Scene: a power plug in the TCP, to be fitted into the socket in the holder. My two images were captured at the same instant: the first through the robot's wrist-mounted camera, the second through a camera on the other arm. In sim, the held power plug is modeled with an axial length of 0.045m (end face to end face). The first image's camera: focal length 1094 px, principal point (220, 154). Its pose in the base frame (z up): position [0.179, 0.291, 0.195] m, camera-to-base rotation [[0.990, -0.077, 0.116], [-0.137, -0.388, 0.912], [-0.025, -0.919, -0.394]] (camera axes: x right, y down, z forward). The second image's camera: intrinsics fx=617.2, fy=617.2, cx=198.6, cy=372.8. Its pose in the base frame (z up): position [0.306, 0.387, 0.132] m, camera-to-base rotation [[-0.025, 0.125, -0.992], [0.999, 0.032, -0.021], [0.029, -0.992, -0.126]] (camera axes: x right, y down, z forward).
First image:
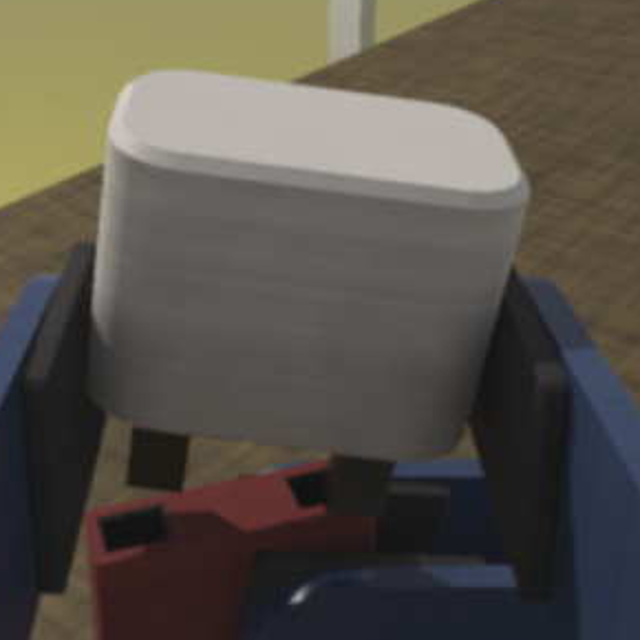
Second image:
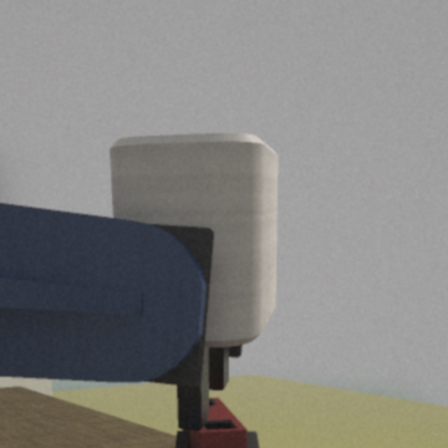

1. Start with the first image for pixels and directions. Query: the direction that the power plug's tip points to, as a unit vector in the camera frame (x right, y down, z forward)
[-0.13, 0.90, 0.41]
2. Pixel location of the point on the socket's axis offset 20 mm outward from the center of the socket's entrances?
(229, 361)
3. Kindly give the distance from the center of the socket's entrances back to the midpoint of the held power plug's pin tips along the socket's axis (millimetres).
2 mm
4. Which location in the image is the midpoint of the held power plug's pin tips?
(253, 493)
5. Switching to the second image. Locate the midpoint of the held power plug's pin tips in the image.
(206, 403)
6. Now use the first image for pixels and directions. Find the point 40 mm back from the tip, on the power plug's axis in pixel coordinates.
(311, 170)
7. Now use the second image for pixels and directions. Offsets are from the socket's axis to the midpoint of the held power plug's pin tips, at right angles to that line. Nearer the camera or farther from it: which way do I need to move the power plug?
Farther from it.
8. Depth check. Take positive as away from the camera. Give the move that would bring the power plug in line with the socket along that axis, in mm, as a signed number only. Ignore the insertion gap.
+2
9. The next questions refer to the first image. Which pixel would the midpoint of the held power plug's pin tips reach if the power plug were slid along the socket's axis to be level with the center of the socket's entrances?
(253, 507)
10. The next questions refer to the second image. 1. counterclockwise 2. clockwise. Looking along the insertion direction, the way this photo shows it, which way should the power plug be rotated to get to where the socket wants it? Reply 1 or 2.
1
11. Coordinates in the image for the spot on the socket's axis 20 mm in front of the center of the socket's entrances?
(207, 305)
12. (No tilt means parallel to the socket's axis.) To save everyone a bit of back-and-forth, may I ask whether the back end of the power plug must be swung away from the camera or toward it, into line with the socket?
Away
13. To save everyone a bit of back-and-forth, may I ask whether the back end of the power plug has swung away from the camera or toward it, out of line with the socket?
Toward
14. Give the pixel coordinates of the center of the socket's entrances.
(209, 412)
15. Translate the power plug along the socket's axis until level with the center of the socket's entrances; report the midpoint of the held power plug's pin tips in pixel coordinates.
(206, 415)
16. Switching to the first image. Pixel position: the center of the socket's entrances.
(231, 506)
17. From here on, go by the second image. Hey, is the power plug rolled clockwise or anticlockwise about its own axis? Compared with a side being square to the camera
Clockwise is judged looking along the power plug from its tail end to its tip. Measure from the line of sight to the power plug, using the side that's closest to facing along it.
Clockwise
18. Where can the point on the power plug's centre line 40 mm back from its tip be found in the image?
(203, 175)
